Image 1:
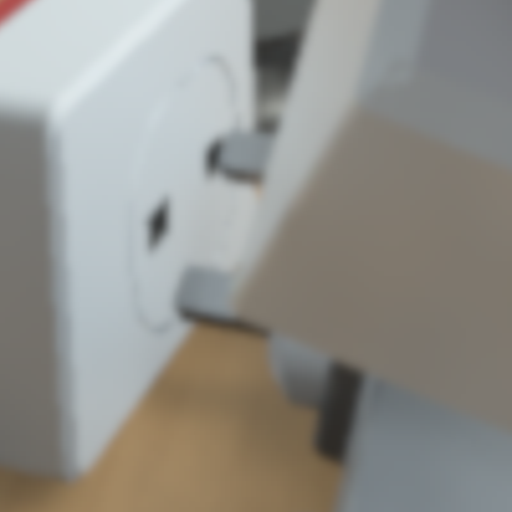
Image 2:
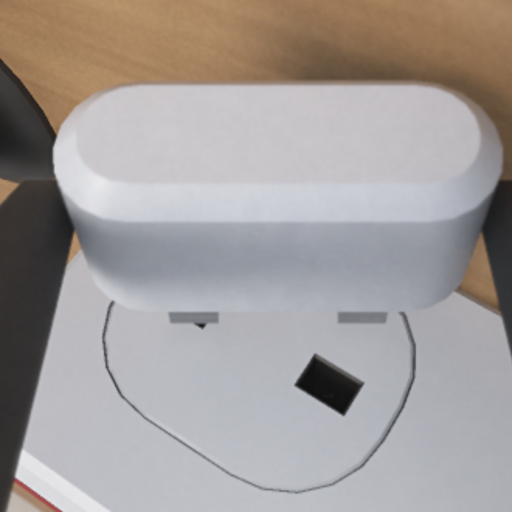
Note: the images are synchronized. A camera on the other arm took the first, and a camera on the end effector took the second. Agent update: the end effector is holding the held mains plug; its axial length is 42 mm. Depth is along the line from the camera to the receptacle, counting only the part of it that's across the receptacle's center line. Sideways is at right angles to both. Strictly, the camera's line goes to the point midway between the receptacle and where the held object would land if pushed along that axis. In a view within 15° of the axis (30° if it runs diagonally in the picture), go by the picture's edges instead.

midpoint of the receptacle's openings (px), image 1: [187, 189]
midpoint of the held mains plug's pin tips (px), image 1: [203, 221]
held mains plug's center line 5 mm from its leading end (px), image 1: [236, 226]
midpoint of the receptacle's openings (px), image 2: [258, 341]
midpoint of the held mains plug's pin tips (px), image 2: [278, 311]
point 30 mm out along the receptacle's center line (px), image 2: [253, 231]
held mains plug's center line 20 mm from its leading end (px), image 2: [278, 239]
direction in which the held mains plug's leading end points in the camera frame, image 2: [0.00, 0.57, 0.83]
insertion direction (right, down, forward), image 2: [0.00, 0.57, 0.83]
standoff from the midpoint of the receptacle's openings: 0.24 cm
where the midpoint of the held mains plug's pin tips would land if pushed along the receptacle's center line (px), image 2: [278, 318]
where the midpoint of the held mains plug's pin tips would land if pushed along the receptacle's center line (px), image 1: [187, 218]
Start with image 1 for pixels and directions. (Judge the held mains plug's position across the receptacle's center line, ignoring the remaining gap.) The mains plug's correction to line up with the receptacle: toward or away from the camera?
Toward
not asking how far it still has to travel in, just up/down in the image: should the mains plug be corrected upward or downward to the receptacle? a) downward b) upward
b
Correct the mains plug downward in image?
No
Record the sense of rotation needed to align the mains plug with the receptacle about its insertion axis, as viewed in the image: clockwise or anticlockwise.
clockwise
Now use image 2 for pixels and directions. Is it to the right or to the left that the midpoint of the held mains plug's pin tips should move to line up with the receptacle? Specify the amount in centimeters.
0.27 cm left
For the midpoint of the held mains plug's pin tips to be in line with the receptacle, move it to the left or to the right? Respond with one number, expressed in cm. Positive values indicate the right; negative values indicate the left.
-0.27
